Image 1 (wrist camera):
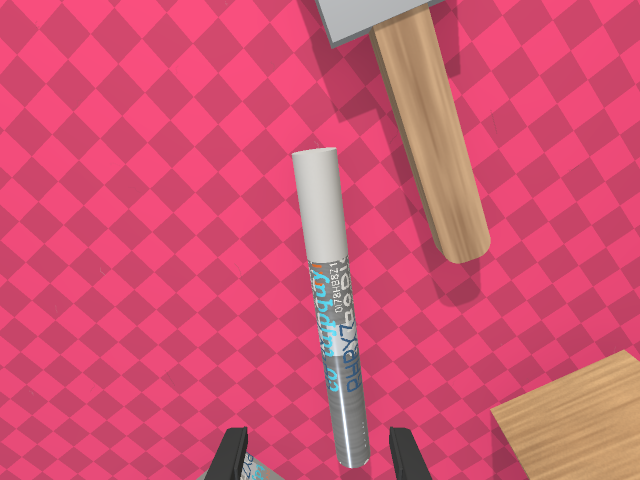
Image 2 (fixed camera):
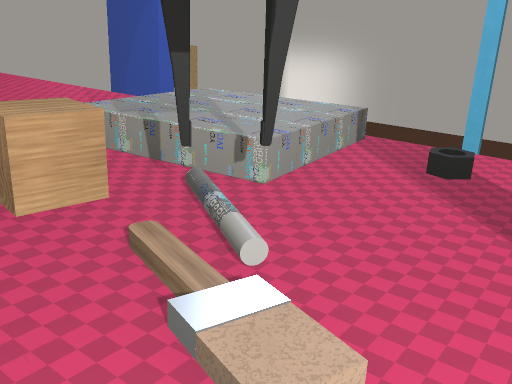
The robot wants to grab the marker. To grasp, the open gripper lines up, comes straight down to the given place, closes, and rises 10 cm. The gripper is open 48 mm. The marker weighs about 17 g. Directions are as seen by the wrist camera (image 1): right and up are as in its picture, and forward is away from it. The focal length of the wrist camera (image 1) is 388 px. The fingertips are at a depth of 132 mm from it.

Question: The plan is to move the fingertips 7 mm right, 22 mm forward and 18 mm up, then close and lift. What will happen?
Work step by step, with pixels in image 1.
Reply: Open fingertips: (275, 359) and (396, 359)
Their height above the table: 18 mm
Way in: clear.
Between the pads: nothing. They close 2 mm short of it.
Answer: The fingers miss it, and close on air.

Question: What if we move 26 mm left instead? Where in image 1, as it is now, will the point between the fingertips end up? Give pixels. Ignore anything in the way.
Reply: (242, 433)

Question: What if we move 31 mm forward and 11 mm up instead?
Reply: (318, 371)
